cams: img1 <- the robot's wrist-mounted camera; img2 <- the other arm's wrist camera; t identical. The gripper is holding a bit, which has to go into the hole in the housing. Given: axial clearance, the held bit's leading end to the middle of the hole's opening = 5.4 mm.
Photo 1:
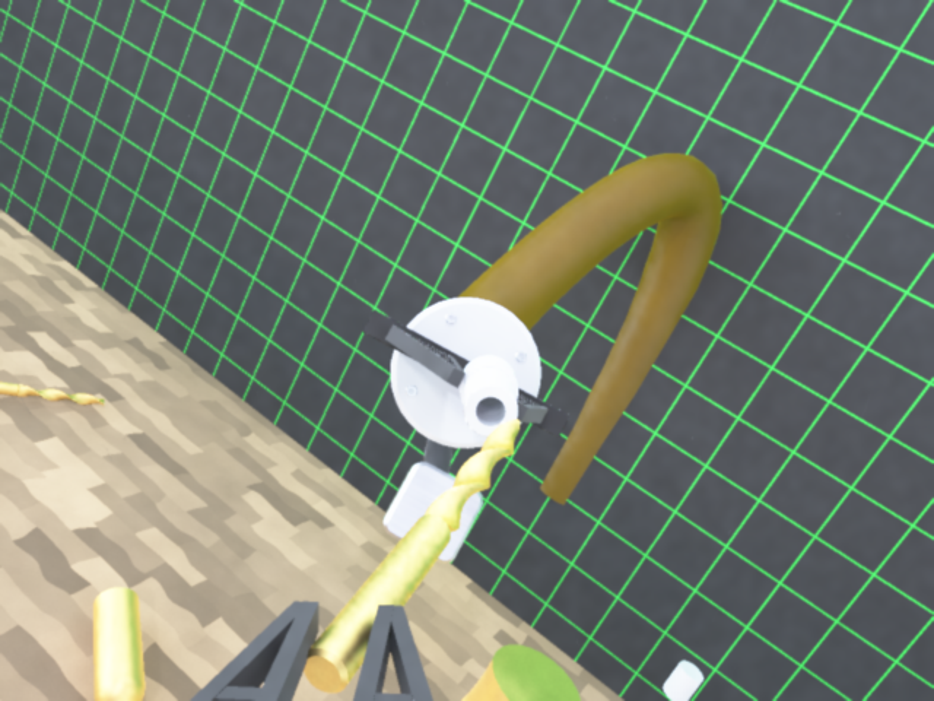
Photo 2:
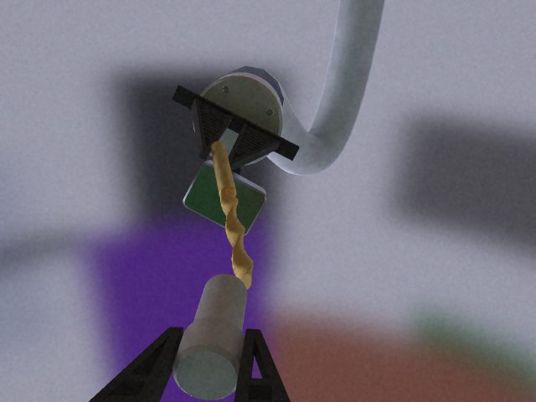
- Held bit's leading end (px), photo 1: (511, 431)
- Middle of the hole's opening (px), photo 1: (490, 411)
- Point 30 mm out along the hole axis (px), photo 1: (493, 444)
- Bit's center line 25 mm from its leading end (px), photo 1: (479, 472)
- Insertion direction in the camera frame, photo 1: [0.01, -0.16, 0.99]
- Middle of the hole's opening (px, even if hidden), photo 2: (225, 292)
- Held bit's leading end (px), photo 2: (246, 281)
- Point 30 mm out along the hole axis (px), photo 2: (235, 250)
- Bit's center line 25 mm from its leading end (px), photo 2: (236, 233)
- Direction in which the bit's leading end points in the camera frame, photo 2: [0.19, 0.58, -0.79]
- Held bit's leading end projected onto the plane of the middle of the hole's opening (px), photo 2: (245, 290)
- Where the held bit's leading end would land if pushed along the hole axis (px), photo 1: (510, 425)
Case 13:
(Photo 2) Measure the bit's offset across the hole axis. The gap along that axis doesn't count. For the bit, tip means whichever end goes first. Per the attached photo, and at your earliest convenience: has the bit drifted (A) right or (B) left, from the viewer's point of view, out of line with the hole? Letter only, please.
A
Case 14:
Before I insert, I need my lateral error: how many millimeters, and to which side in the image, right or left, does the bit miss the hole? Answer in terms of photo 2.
6 mm, right
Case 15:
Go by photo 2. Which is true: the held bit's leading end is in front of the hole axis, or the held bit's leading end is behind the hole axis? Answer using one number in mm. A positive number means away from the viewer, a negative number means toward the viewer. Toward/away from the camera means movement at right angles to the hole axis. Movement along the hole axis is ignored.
-2
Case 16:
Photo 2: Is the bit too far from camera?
No
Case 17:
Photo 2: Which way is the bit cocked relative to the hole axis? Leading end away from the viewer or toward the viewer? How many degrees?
Away, 13 degrees
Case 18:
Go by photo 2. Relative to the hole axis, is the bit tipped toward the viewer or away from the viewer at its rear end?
Toward
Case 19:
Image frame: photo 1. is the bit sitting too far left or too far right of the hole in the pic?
too far right
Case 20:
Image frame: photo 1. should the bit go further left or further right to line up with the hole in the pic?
further left
